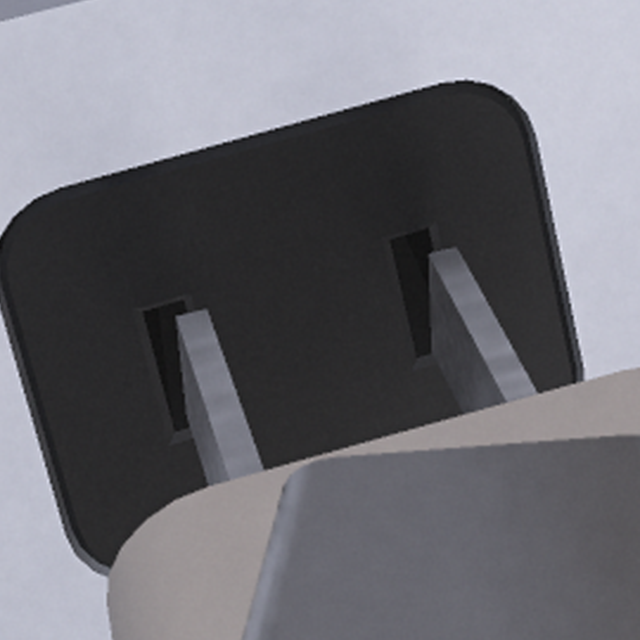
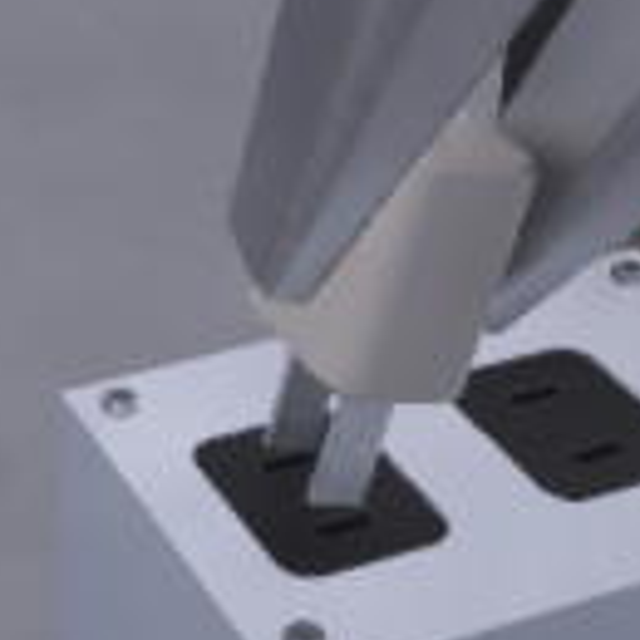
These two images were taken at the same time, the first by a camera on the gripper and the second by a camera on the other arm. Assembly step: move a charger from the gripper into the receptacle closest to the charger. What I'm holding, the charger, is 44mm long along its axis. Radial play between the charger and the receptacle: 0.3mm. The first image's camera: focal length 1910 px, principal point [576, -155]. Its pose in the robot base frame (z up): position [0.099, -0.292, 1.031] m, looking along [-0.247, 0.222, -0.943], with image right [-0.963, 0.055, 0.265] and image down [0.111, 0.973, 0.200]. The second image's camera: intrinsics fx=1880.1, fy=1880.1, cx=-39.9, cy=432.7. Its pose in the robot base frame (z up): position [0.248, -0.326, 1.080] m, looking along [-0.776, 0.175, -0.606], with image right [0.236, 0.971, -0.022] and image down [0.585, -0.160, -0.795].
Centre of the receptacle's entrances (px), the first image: [303, 332]
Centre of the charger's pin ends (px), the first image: [321, 326]
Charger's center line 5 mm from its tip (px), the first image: [349, 391]
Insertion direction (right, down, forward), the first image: [-0.26, -0.20, 0.94]
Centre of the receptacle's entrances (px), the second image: [318, 489]
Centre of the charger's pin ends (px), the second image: [309, 476]
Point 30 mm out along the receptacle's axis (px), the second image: [344, 272]
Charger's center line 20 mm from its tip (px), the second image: [357, 322]
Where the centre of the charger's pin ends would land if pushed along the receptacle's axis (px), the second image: [307, 486]
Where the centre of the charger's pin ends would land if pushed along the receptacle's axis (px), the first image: [316, 312]
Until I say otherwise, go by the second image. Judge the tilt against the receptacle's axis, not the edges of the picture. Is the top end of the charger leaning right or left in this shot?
Right.
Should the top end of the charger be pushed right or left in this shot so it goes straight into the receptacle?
Left.
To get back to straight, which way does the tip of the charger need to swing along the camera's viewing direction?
Away from the camera
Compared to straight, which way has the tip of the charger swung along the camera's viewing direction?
Toward the camera
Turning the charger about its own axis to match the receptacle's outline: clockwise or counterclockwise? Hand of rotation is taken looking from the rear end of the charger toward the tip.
Counterclockwise
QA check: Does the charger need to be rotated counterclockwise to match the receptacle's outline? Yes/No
Yes
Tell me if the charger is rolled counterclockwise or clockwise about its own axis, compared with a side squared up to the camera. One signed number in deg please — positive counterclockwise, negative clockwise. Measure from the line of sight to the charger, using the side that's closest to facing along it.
33
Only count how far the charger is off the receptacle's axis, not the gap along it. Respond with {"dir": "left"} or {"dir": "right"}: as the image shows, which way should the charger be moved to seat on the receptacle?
{"dir": "right"}
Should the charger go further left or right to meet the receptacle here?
right
